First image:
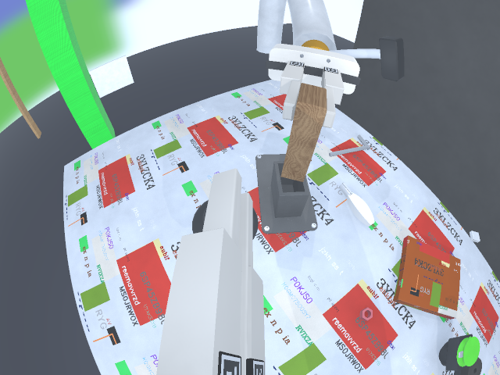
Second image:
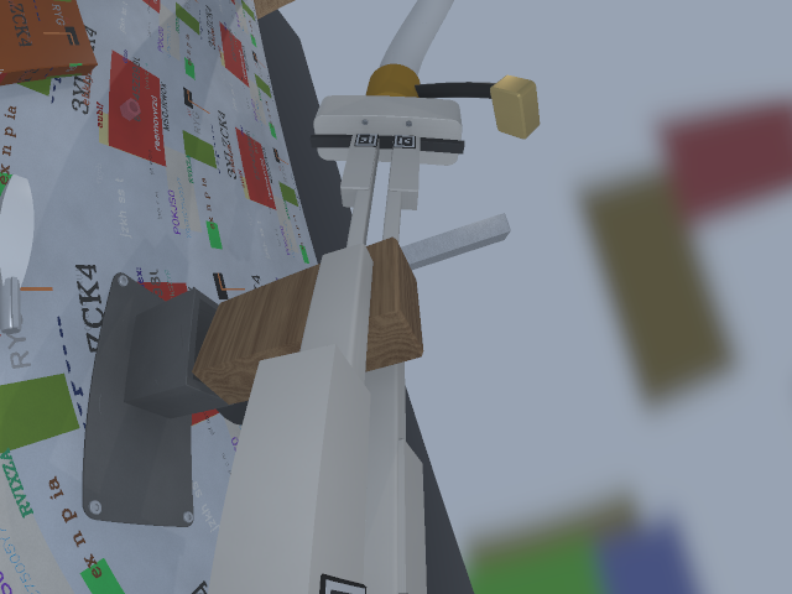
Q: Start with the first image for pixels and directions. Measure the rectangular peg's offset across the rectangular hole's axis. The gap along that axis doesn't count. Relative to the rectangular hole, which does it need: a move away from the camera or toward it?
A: toward
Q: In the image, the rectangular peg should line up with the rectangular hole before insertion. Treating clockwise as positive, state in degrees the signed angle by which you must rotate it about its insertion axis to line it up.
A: -18°
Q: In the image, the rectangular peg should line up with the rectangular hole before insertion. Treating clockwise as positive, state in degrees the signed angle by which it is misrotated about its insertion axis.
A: +18°
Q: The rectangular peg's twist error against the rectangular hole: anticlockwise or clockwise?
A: The twist error is clockwise.
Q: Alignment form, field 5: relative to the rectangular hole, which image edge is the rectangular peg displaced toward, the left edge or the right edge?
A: Right edge
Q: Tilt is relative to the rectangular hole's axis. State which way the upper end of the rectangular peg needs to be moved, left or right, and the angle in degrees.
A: Left, 2 degrees
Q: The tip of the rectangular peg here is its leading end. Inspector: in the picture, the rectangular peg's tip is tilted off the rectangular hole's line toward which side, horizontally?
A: Left
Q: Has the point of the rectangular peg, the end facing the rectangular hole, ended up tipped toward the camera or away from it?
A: Toward the camera
